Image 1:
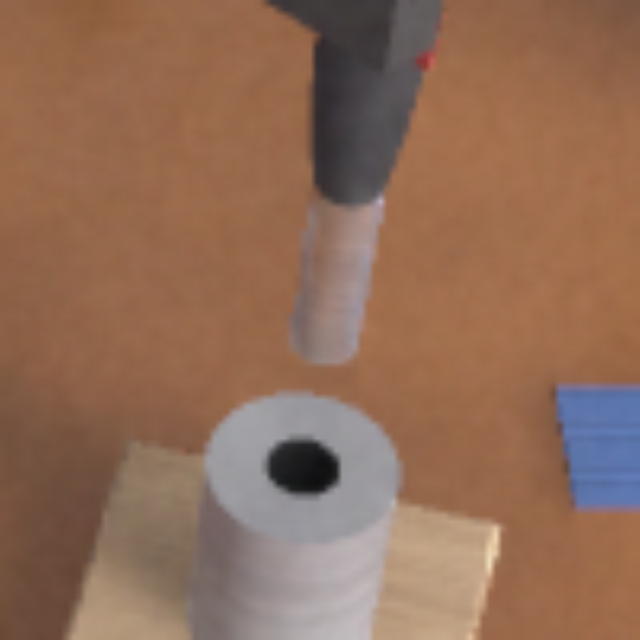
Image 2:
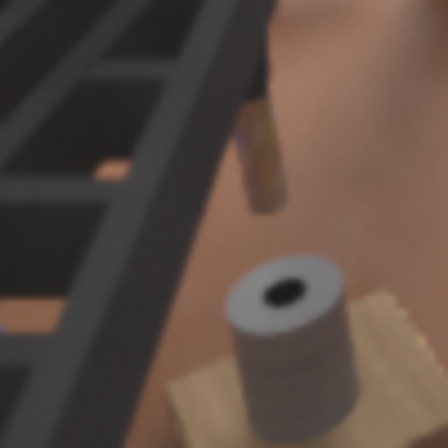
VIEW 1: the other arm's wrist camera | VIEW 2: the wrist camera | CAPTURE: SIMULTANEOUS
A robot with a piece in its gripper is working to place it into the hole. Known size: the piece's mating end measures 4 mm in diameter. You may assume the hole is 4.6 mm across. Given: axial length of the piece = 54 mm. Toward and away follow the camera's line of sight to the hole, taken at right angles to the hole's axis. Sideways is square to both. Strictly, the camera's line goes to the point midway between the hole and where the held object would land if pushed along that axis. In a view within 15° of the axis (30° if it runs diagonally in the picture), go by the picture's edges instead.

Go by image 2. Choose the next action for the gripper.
It's lined up and straight, so guide it straight in.
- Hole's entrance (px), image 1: [303, 467]
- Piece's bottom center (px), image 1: [323, 341]
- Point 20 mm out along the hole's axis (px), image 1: [339, 241]
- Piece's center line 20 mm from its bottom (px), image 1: [363, 97]
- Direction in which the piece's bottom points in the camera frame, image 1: [-0.01, 0.64, 0.77]
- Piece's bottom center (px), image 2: [268, 204]
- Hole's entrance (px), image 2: [284, 293]
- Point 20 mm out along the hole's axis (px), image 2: [255, 134]
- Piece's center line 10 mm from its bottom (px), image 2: [253, 122]
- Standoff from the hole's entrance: 1.1 cm
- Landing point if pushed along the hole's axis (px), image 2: [284, 293]
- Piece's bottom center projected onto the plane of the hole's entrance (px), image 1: [303, 467]
